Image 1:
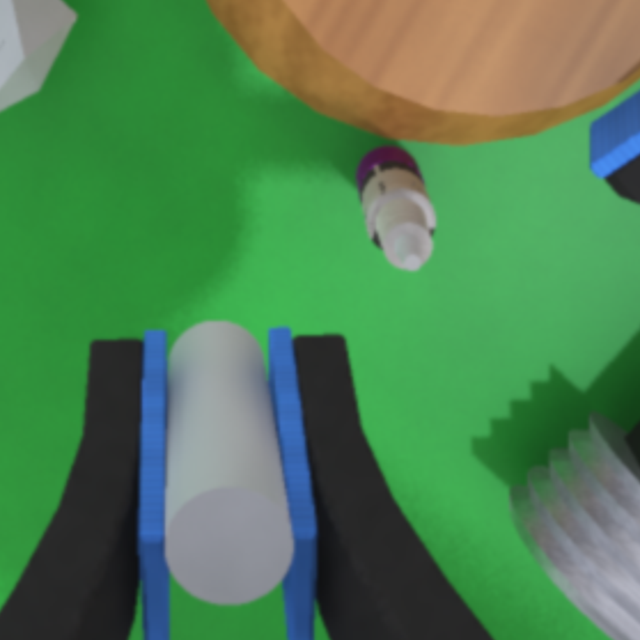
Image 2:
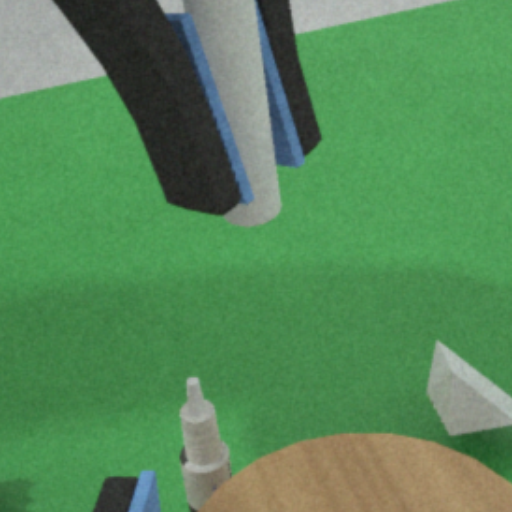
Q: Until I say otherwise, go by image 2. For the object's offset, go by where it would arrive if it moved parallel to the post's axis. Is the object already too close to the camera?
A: No
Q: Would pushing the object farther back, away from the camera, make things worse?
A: Yes
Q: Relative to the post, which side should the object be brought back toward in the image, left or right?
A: Left
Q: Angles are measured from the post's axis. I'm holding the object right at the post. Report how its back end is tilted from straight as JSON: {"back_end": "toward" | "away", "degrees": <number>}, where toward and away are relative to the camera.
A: {"back_end": "toward", "degrees": 2.5}
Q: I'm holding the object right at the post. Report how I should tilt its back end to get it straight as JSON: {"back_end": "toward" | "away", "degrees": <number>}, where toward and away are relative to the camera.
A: {"back_end": "away", "degrees": 2.5}
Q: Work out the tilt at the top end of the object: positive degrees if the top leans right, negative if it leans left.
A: -3.3°
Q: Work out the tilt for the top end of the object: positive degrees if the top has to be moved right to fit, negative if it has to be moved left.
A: +3.3°
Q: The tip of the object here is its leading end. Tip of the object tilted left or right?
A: Right
